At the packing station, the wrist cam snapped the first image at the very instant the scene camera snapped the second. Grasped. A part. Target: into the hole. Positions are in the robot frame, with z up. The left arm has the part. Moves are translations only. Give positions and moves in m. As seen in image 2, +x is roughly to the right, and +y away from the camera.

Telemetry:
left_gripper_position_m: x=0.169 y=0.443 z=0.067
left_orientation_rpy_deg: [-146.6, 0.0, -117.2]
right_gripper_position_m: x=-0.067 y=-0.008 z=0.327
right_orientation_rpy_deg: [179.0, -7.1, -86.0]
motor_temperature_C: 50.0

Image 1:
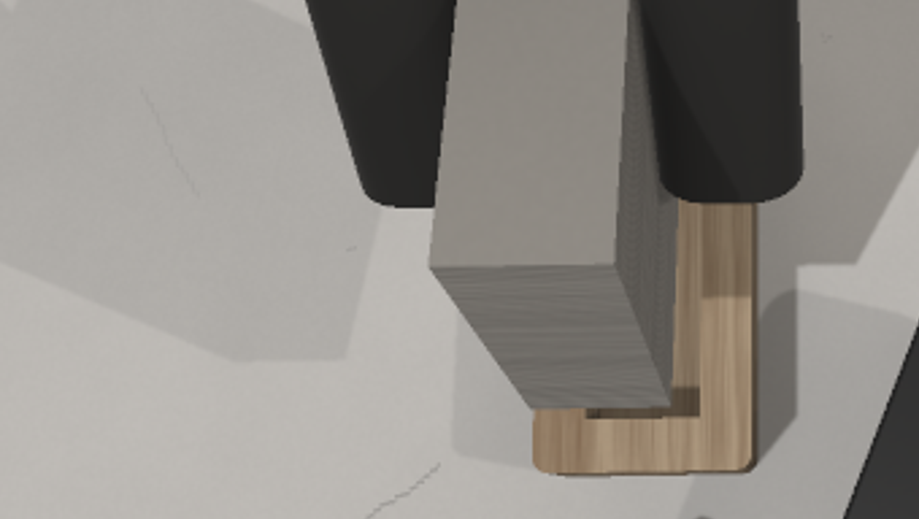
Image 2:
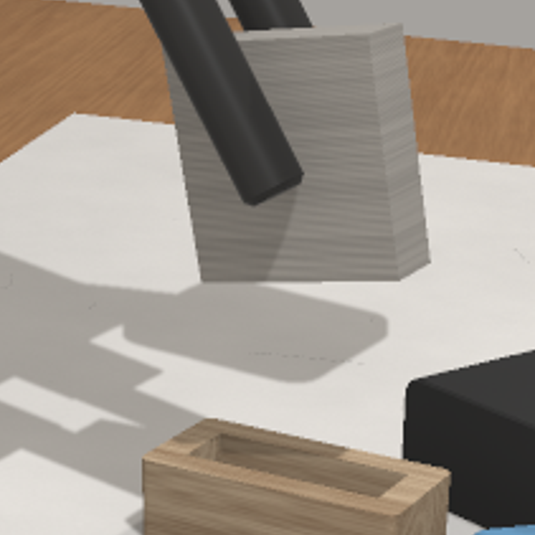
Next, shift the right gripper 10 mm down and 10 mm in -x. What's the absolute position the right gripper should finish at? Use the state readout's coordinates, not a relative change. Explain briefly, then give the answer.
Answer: Now at x=-0.067 y=-0.008 z=0.327
Move by x=-0.010 y=0.000 z=-0.010
x: -0.067 - 0.010 = -0.077
y: -0.008 + 0.000 = -0.008
z: 0.327 - 0.010 = 0.317
=> x=-0.077 y=-0.008 z=0.317
